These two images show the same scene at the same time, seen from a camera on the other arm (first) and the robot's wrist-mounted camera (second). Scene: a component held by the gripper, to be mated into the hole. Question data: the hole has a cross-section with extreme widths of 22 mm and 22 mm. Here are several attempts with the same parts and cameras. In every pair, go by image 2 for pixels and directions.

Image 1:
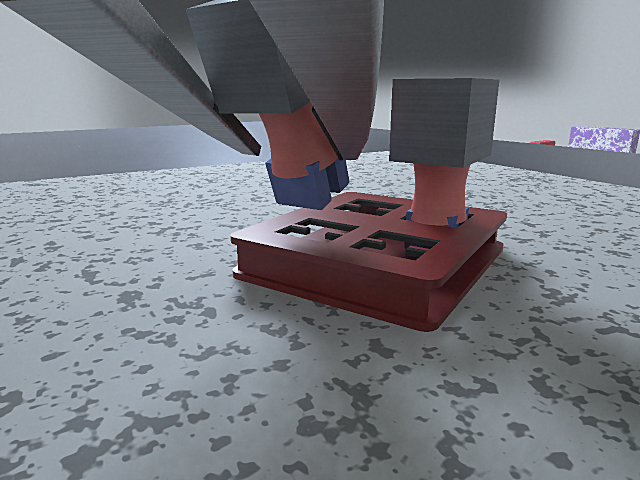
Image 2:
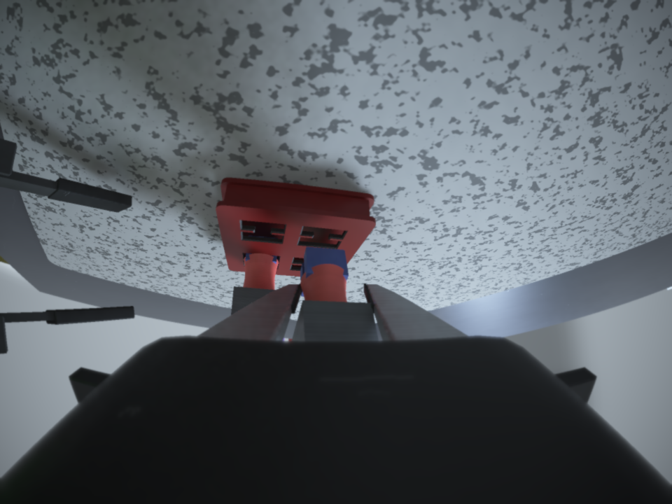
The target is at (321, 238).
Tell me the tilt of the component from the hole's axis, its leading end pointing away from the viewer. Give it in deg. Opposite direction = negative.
18
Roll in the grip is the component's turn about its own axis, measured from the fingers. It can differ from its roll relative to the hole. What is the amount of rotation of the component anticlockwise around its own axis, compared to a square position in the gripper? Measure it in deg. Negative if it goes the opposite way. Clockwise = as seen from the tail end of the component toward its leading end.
-13
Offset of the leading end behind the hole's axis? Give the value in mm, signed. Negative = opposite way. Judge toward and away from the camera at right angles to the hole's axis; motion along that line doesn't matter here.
-2.7
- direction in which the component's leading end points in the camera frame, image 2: [-0.10, -0.75, 0.65]

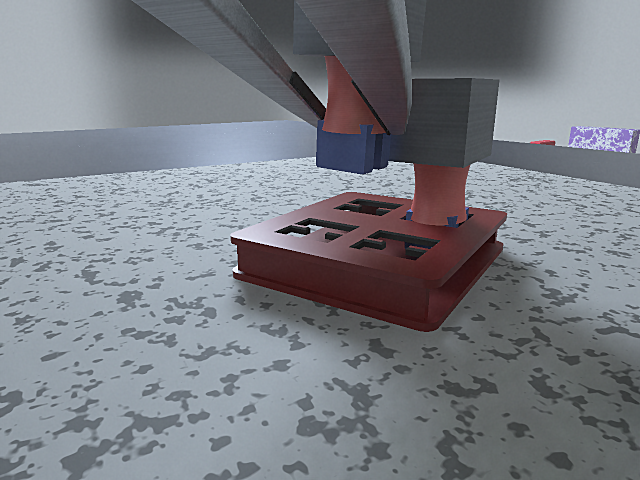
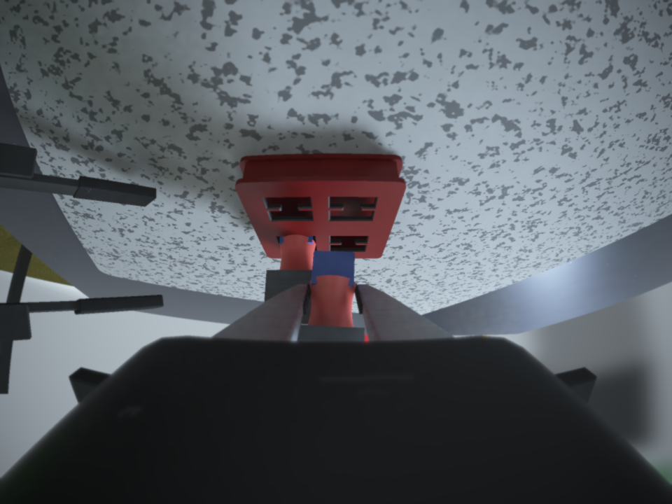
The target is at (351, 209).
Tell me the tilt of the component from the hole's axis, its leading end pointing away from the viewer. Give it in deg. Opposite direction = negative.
0
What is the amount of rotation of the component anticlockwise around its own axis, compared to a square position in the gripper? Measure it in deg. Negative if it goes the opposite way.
0
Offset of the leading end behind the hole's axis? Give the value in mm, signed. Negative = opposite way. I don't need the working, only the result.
9.3
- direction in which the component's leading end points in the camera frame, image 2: [0.05, -0.92, 0.39]

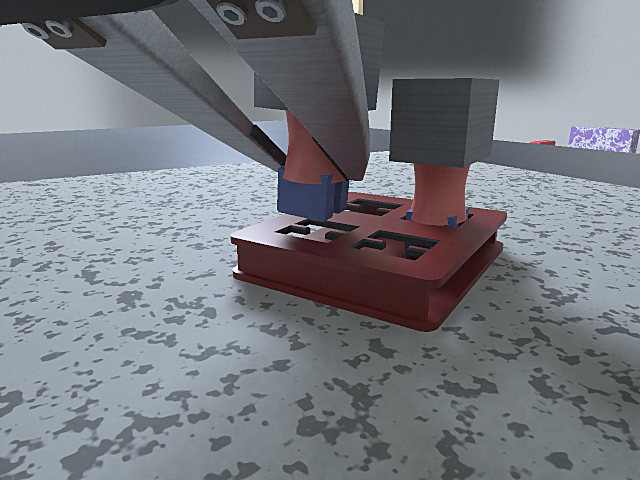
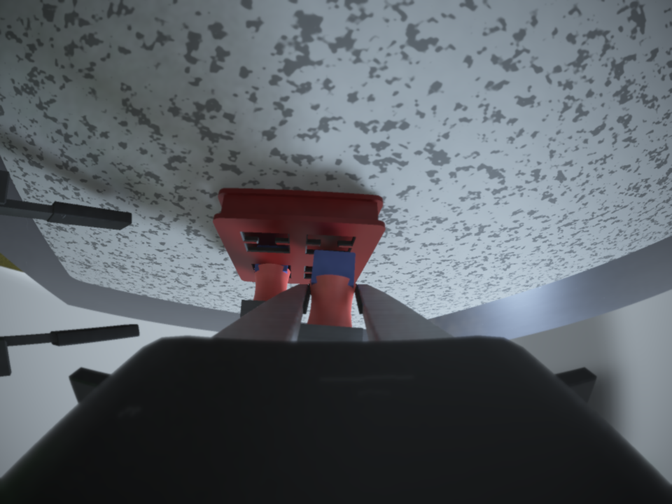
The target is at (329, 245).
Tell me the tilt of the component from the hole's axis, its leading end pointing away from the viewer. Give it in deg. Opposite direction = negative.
0
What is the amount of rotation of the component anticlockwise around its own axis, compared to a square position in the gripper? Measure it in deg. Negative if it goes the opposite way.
0
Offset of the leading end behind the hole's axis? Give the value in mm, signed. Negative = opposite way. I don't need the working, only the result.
1.4
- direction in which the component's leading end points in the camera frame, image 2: [0.07, -0.91, 0.40]

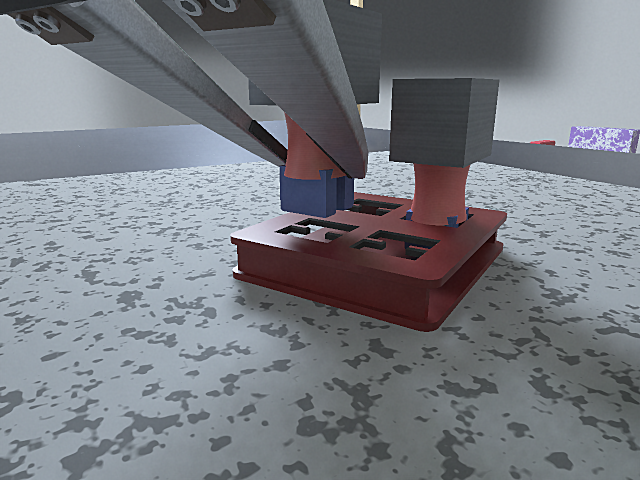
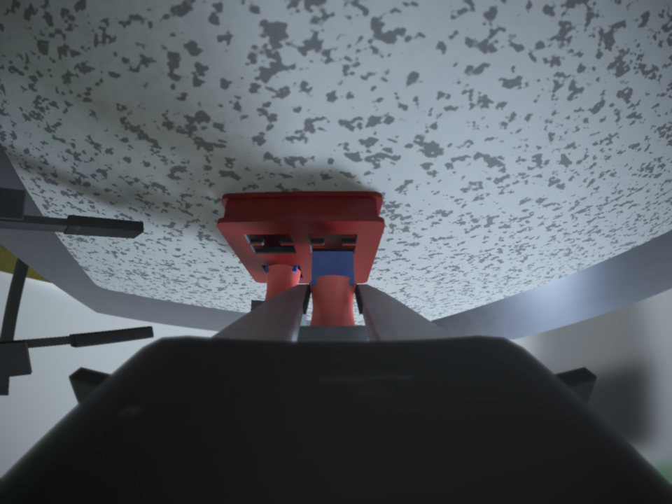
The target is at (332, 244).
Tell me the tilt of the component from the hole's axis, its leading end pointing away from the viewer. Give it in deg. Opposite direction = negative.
0
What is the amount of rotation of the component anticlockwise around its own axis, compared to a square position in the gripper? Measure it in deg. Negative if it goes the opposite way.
0
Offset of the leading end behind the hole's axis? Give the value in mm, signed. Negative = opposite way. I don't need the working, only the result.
0.0
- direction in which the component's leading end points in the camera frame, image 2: [0.00, -0.92, 0.39]
